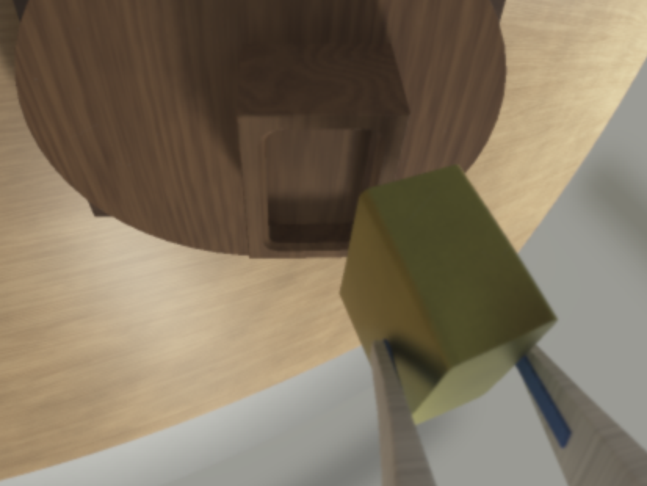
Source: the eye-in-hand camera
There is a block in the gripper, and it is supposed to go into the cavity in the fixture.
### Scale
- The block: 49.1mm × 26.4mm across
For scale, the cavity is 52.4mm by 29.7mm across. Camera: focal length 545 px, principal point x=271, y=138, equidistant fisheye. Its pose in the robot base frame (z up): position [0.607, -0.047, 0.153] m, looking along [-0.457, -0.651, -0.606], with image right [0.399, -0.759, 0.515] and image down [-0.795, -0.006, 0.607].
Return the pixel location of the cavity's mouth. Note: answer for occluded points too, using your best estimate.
x=318, y=198

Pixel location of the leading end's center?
x=394, y=237

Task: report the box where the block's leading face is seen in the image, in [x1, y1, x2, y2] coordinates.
[337, 161, 462, 296]

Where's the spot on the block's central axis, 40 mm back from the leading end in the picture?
x=465, y=373

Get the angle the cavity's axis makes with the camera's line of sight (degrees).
52.1°

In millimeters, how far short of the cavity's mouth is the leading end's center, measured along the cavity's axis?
20 mm

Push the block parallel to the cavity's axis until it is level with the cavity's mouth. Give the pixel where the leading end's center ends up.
x=384, y=177

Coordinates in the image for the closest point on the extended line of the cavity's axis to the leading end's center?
x=322, y=258

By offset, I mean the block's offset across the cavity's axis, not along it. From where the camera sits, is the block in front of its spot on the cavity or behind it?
in front

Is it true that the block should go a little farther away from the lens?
Yes

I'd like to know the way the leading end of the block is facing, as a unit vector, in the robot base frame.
[0.12, -0.20, -0.97]

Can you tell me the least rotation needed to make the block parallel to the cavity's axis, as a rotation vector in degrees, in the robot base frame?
[-15, -8, 0]

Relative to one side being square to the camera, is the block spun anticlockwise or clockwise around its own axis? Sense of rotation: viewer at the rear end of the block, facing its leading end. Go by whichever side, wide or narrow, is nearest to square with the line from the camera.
clockwise

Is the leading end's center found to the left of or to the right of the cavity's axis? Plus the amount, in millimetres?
right, 19 mm

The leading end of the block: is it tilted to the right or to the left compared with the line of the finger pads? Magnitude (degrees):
left, 17.4°

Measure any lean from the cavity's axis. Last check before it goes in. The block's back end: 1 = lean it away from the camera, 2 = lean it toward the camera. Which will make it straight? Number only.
2

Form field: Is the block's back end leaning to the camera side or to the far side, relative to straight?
The back end leans 3.6° to the far side.

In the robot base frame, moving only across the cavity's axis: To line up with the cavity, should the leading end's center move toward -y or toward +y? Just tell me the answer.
+y

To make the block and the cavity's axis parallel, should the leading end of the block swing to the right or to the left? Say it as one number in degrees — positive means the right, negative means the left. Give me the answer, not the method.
17.0

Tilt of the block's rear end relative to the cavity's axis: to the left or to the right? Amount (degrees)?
right, 17.0°
